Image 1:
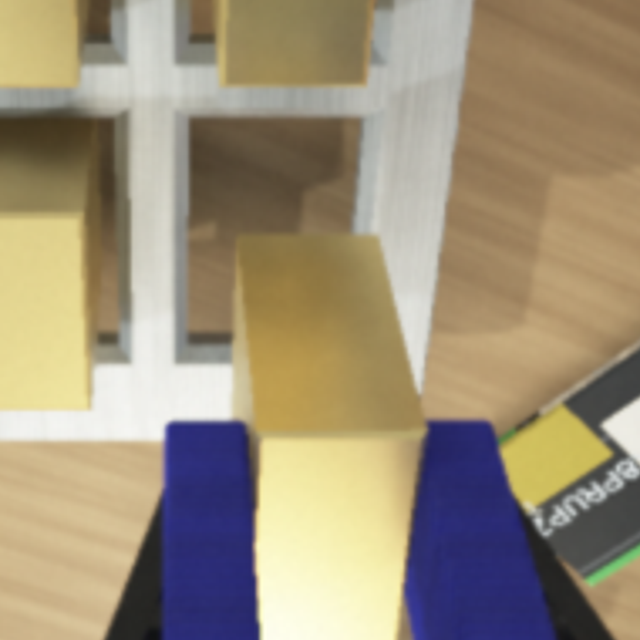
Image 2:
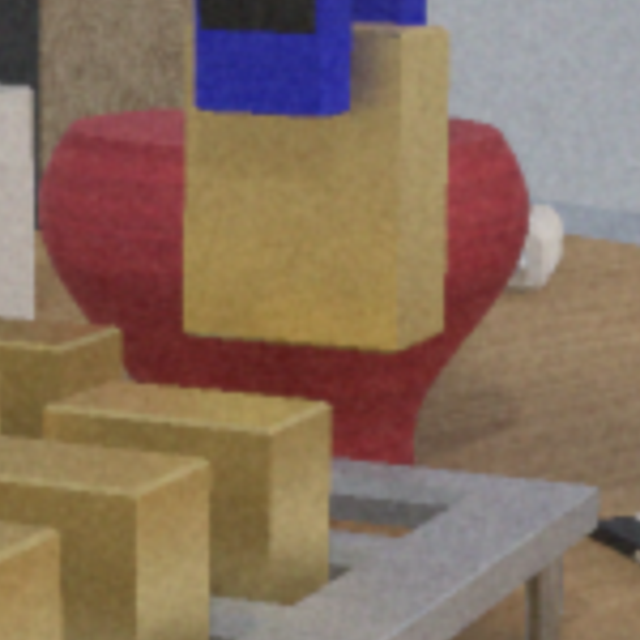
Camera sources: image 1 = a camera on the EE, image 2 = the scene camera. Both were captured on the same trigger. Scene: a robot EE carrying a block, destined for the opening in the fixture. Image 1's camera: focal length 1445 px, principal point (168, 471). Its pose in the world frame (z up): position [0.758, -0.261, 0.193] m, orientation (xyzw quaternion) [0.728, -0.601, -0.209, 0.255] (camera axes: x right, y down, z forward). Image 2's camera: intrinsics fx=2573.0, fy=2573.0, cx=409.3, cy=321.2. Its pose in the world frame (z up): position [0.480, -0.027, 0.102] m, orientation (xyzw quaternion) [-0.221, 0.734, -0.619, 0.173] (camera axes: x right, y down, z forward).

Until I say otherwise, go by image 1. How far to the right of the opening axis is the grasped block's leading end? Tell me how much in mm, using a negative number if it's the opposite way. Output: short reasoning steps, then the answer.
Leading end at (300, 335), opening at (271, 244)
Gap along the axis ≈ 21.1 mm
Pushed straight in, it lands at (288, 250)
Its miss has a component of 16.2 px right
Scale that way ≈ 7.41 px/mm
Offset = 16.2 / 7.41 = 2.2 mm
So: 2.2

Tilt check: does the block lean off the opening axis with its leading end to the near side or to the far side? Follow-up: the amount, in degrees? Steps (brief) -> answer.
If it were straight, the block would be seen about 33° from end-on
It's seen about 34° from end-on
Its back end leans 34 - 33 = 1° to the far side, so its leading end points to the near side
So: Near side, 1°

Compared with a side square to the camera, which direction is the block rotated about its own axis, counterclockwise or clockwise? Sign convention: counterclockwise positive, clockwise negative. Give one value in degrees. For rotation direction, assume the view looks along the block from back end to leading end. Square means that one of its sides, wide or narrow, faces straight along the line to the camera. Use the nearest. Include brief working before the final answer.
Across its leading end, its midline runs from (238, 336) to (362, 335)
Square to the camera, that would run from (238, 345) to (362, 326)
So it's rolled about 10° clockwise
So: -10

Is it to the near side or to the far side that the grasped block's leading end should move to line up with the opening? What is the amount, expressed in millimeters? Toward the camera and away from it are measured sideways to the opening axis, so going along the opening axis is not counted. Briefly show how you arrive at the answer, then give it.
Image 1: leading end at (300, 335), opening at (271, 244)
Image 2: leading end at (314, 335), opening at (298, 497)
Let g be the gap along the axis, d the offset away from image 1's camera, and s the offset to the right in image 1
s ≈ 2.2 mm
In image 1 it looks 11.6 mm out along the axis: 0.5 g + 0.87 d - 0.01 s = 11.6
In image 2 it looks 20.9 mm out along the axis: 0.97 g - 0.06 d + 0.23 s = 20.9
Solving: g = 21.1 mm, d = 1.2 mm
So: Near side, 1.2 mm

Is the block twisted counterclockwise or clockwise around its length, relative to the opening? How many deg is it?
0°
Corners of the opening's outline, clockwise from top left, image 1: (188, 123), (366, 122), (345, 353), (186, 353)
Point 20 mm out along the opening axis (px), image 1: (281, 324)
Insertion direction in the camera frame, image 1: [0.00, -0.62, 0.78]
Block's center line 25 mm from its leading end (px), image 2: (317, 141)
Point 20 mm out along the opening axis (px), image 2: (300, 346)
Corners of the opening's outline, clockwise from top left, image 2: (136, 502), (214, 465), (456, 492), (392, 532)
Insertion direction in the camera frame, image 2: [-0.02, 0.98, 0.17]
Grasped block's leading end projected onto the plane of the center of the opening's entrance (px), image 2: (312, 494)
